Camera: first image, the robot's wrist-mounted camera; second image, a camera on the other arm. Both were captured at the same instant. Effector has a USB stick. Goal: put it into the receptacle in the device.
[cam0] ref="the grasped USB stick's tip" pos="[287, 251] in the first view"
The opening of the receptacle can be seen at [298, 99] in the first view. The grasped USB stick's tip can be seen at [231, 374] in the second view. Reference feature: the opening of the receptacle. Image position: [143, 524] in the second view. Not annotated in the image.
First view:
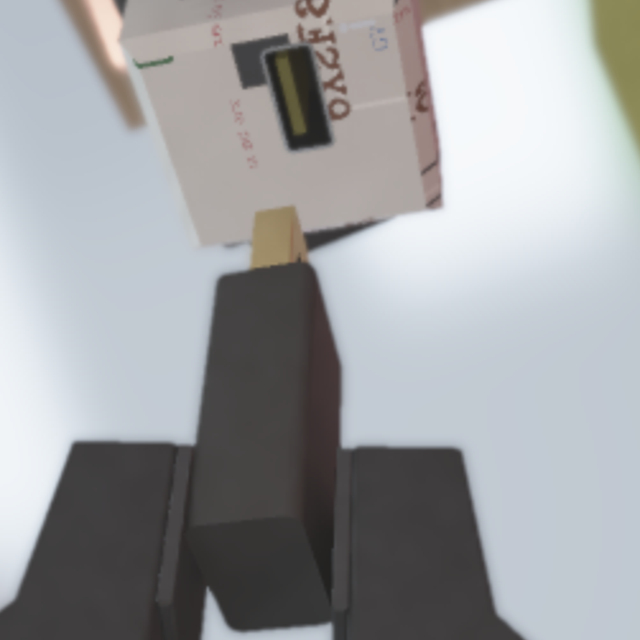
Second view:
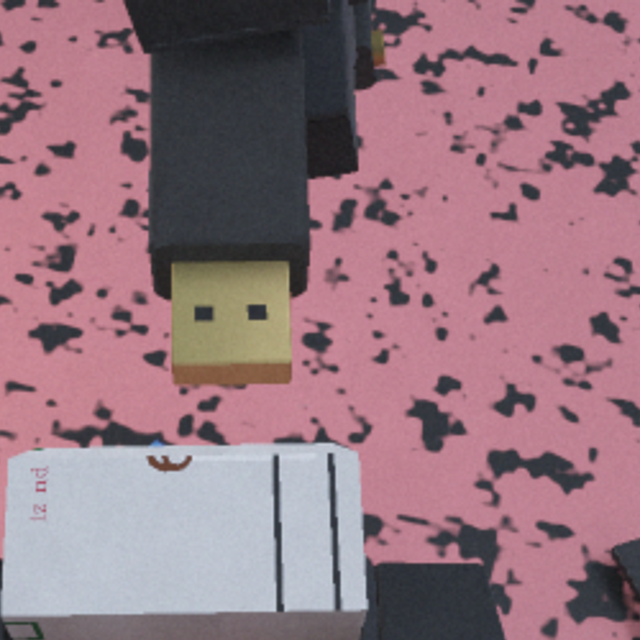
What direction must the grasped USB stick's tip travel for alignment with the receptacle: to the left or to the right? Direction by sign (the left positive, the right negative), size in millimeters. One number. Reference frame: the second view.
8.8
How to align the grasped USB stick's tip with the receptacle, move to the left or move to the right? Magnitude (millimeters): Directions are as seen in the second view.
left, 8.8 mm
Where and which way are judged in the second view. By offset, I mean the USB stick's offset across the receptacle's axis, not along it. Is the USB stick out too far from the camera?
No
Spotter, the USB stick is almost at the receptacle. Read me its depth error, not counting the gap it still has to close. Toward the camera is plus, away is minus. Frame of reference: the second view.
+3.0 mm
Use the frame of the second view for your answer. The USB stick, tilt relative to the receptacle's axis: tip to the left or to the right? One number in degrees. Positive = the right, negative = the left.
0
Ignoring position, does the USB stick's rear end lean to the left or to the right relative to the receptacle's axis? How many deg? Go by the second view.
0 deg
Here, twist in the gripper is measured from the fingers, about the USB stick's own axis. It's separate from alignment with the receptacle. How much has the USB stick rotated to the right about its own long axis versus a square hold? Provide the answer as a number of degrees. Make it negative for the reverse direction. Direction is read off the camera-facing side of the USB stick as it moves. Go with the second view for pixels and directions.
12
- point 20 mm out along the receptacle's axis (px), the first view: [290, 209]
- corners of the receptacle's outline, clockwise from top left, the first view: [263, 53], [309, 44], [332, 143], [289, 151]
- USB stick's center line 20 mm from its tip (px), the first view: [277, 378]
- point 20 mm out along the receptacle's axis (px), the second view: [145, 347]
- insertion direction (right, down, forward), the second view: [0.02, 0.94, -0.34]
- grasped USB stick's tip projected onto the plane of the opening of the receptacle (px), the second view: [234, 511]
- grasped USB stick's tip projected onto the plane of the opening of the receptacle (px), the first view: [293, 170]
